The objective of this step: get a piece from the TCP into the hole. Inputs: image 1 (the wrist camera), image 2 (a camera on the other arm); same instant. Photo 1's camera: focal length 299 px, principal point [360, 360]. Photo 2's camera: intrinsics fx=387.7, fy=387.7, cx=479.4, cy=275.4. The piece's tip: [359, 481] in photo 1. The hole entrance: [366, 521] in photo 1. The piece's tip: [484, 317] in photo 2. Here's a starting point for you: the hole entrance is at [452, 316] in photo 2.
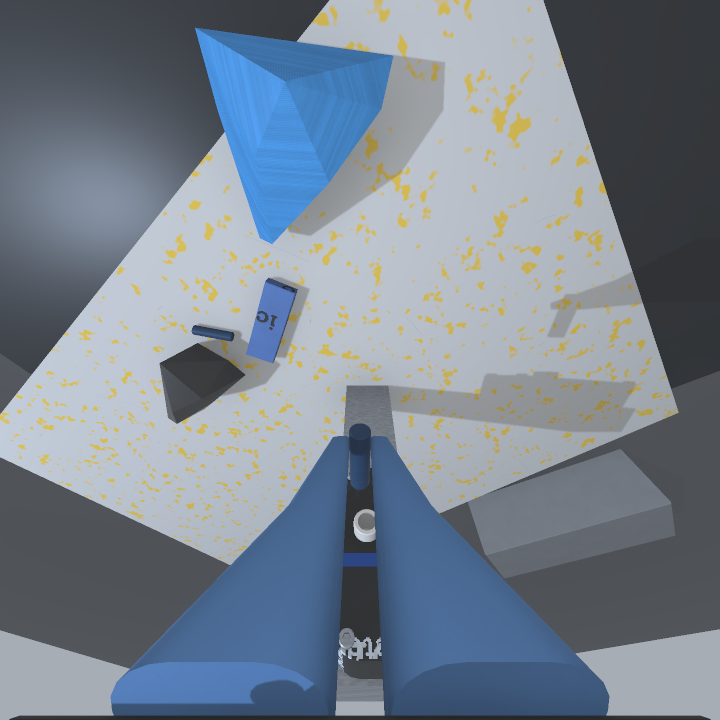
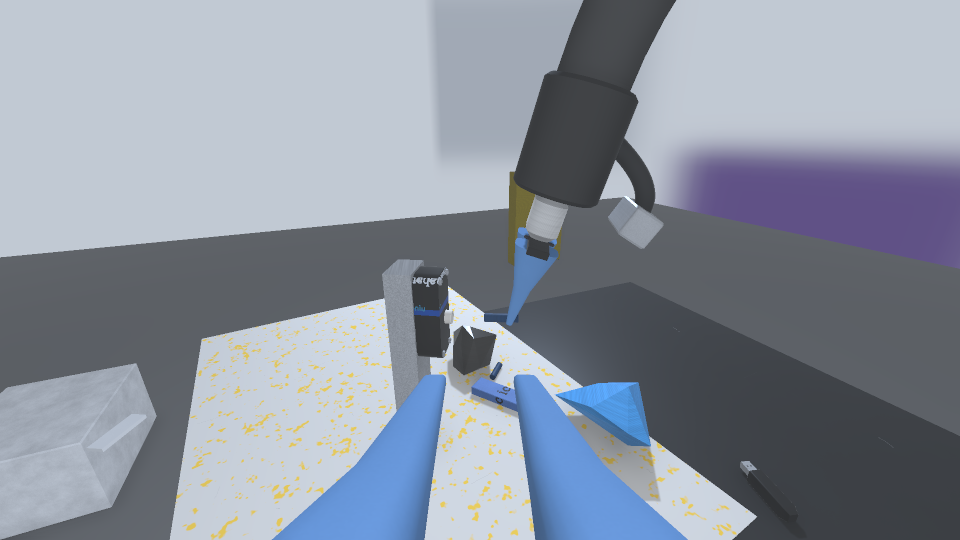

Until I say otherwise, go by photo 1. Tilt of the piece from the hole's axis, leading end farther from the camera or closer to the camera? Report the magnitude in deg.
Farther, 2°

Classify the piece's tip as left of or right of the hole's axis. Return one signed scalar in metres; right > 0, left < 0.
-0.0032

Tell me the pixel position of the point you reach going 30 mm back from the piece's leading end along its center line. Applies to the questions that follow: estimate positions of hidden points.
[360, 431]

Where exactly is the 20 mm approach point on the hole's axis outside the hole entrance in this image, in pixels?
[367, 494]

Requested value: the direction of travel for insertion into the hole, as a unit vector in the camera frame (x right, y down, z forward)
[0.00, 0.85, 0.53]

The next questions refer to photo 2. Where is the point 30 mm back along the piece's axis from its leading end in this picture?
[518, 318]

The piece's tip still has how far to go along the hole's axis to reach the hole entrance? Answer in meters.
0.0282 m

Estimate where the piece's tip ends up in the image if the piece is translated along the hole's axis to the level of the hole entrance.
[453, 315]

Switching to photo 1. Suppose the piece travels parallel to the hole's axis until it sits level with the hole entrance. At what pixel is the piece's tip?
[359, 520]
